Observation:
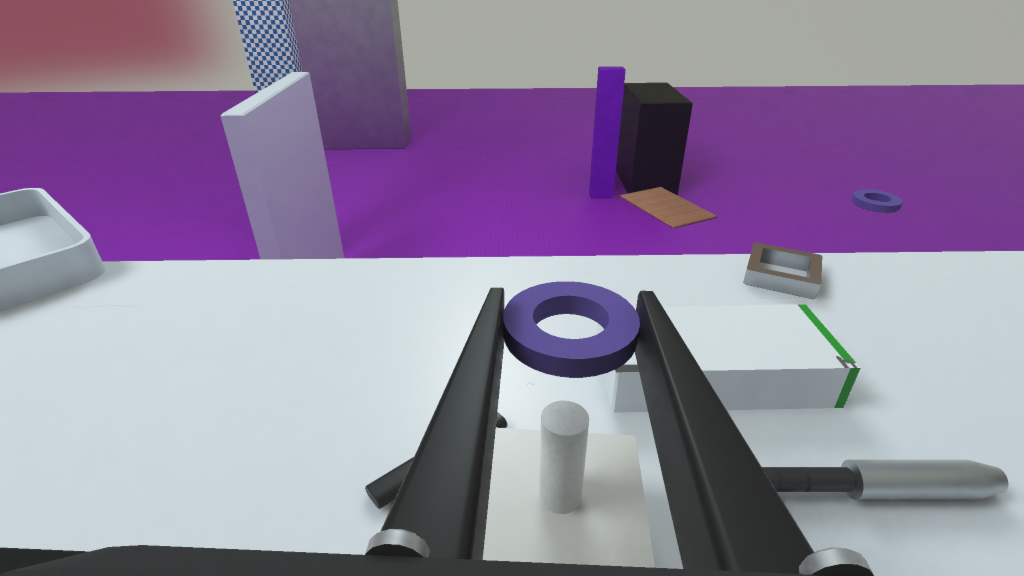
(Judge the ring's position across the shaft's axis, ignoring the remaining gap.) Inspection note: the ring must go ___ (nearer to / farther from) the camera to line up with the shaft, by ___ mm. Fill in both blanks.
Nearer to, 1.6 mm

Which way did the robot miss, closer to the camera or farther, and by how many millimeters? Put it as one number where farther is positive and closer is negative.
+1.6 mm
